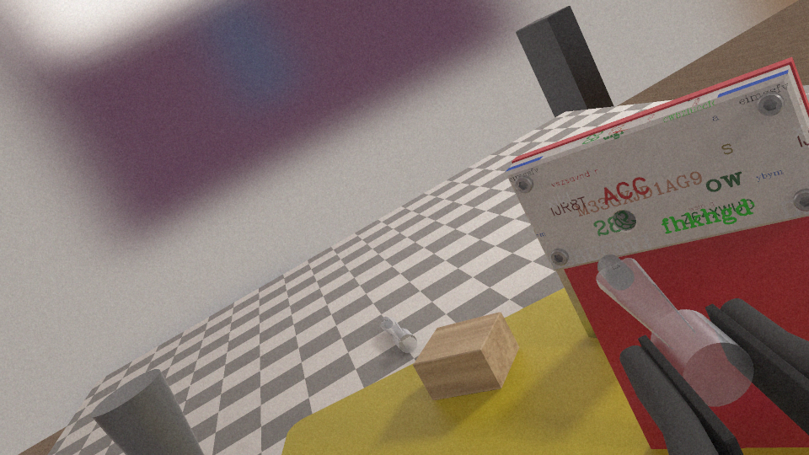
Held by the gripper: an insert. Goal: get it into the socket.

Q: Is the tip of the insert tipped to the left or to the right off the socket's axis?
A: Left
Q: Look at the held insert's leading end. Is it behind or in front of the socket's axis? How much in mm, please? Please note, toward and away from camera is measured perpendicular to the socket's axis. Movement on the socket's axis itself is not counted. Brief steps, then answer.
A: Tip at (609, 265), socket at (624, 221)
Gap along the axis ≈ 21.4 mm
Pushed straight in, it lands at (626, 230)
Its miss has a component of 7.4 px away from the viewer
Scale that way ≈ 2.84 px/mm
Offset = 7.4 / 2.84 = 2.6 mm
Answer: Behind, 2.6 mm
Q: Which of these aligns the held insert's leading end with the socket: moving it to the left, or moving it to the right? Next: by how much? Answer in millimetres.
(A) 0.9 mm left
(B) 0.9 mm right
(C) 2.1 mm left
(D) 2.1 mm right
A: C
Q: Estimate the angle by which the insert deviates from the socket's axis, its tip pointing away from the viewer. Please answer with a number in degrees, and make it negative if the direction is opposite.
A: 25
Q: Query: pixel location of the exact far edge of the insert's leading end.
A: (605, 276)
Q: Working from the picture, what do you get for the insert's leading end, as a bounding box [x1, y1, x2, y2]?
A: [597, 254, 621, 276]
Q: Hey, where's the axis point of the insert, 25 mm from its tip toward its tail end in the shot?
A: (640, 297)
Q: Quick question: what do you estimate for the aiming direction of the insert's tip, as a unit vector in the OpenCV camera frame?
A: [0.00, -0.25, 0.97]
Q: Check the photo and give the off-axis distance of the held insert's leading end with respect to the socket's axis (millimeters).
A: 3.3 mm
